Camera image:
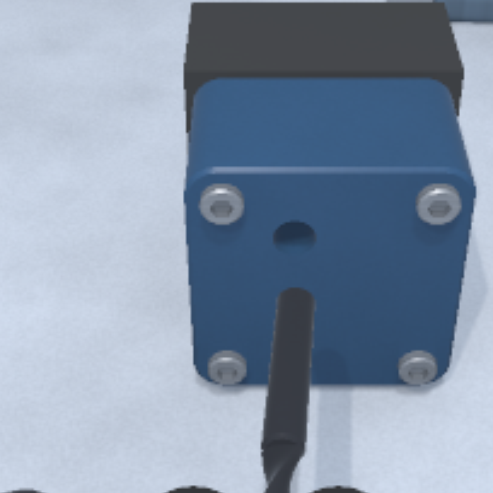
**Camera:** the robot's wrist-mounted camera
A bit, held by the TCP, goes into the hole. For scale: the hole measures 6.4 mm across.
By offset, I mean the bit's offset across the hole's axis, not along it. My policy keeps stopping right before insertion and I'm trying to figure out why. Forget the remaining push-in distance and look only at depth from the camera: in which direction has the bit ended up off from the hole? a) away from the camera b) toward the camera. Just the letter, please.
b

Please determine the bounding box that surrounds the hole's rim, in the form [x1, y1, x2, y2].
[272, 221, 316, 255]

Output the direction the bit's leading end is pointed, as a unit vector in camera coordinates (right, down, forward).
[0.08, -0.59, 0.81]

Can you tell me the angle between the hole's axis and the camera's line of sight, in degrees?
39

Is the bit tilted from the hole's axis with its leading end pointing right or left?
right

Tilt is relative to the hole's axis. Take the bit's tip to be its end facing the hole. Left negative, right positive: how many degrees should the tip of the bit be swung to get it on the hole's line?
-4°

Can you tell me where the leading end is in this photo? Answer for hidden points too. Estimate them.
[296, 299]

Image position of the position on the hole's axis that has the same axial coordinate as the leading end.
[296, 308]

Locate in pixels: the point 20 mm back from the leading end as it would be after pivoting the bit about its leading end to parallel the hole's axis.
[300, 412]

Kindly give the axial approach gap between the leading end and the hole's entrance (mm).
15.2

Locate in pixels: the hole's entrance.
[294, 238]

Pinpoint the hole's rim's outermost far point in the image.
[295, 255]

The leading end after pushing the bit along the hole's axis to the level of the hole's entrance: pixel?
[293, 229]

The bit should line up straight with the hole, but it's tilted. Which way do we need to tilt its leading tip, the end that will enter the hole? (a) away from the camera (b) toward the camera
b
